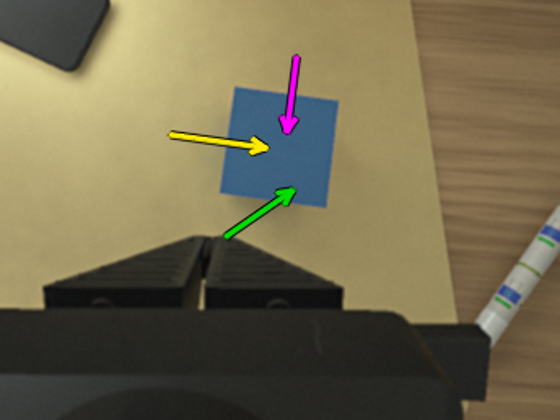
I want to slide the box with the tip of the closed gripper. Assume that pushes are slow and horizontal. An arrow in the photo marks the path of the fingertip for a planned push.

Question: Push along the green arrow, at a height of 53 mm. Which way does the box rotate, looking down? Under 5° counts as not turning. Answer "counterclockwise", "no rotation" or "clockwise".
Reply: counterclockwise
